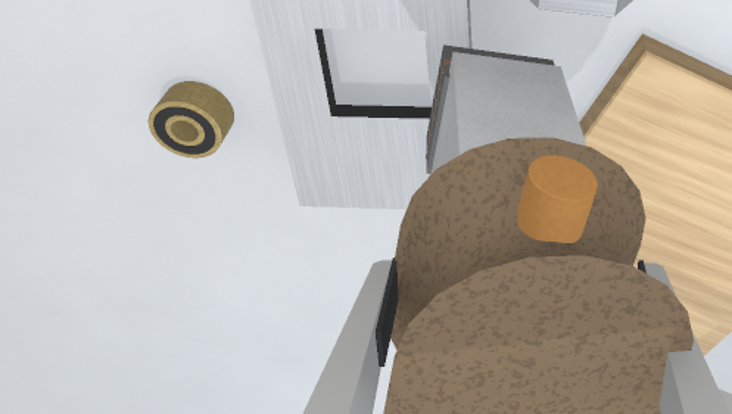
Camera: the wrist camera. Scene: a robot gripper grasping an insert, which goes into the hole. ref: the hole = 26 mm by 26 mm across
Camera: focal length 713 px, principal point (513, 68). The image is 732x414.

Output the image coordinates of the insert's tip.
(487, 96)
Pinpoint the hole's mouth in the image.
(375, 75)
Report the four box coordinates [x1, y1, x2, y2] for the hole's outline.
[314, 28, 432, 119]
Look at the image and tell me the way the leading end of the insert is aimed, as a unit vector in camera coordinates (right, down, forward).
[-0.10, -0.50, 0.86]
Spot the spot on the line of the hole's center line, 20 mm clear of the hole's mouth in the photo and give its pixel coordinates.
(356, 126)
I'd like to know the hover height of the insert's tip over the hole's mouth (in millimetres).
4.8 mm
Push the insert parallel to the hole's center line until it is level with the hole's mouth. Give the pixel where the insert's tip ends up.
(489, 84)
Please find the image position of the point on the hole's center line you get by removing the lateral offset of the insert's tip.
(371, 87)
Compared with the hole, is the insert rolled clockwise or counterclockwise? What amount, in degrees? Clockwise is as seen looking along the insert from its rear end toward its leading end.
Clockwise, 13°
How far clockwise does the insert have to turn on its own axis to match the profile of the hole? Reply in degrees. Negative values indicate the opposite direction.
-13
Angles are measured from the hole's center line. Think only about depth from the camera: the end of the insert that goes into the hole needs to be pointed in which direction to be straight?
Toward the camera
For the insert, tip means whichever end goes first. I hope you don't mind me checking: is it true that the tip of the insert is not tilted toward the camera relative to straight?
Yes
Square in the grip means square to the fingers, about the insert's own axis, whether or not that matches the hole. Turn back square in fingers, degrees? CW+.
-12°
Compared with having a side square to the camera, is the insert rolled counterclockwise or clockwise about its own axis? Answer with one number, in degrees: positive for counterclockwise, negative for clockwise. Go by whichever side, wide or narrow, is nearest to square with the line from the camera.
-18
